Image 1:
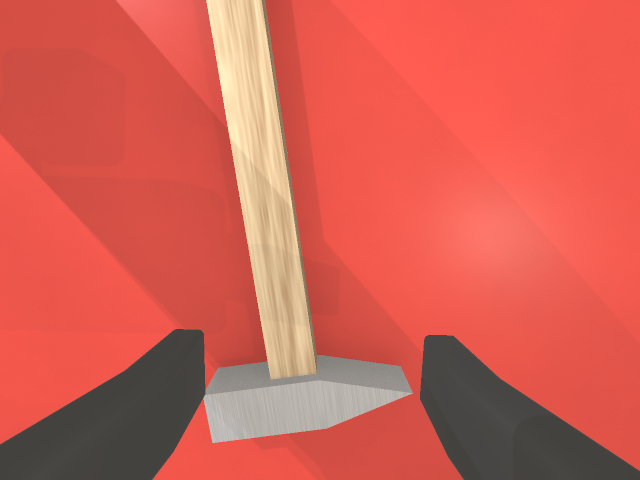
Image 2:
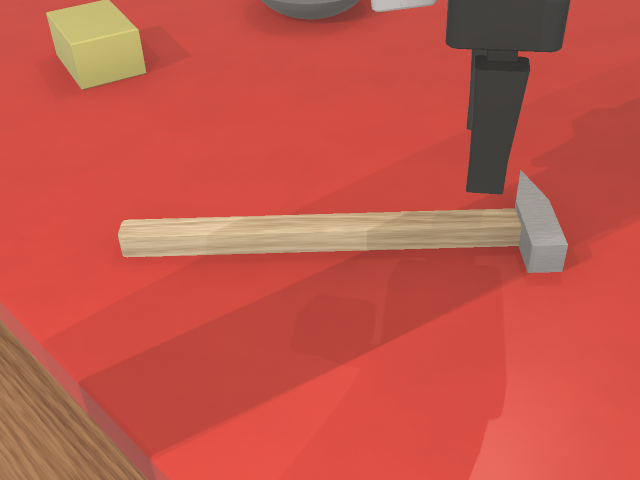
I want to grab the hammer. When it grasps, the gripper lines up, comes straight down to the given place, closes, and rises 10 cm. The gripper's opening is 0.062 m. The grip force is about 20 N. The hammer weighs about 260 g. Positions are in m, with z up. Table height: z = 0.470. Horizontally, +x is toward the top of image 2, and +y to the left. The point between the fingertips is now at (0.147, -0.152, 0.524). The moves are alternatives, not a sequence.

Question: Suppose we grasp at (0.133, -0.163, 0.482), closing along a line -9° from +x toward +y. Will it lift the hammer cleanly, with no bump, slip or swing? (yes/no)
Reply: yes

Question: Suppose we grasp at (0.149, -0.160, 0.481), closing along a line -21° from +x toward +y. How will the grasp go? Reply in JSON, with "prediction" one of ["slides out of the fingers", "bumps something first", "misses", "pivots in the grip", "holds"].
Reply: {"prediction": "holds"}

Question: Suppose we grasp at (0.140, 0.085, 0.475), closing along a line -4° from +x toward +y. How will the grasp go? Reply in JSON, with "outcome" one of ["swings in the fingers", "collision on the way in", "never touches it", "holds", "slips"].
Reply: {"outcome": "slips"}

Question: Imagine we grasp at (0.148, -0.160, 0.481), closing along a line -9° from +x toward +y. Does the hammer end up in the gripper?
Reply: Yes

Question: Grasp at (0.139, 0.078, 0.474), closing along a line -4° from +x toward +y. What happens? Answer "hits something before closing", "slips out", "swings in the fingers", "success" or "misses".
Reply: swings in the fingers

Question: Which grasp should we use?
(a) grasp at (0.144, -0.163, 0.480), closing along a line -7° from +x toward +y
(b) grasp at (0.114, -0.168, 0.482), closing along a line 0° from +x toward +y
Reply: (a)

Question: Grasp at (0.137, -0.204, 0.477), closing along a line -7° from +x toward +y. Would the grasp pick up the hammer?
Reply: No

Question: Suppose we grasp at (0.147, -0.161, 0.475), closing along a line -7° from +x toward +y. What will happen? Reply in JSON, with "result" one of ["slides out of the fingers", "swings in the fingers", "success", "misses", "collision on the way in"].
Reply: {"result": "success"}
